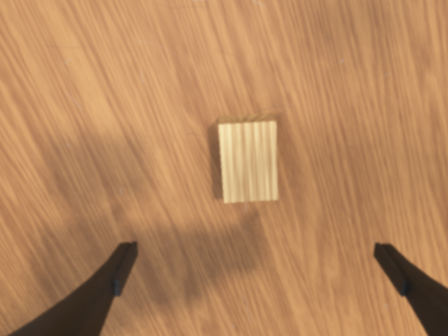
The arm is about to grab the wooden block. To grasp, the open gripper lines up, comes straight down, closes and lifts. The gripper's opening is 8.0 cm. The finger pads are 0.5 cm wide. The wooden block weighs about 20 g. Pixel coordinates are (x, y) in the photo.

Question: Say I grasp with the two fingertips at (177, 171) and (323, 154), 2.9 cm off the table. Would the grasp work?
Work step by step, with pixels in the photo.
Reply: Way in: clear.
Between the pads: nothing. They close 0.5 cm short of it.
Answer: No
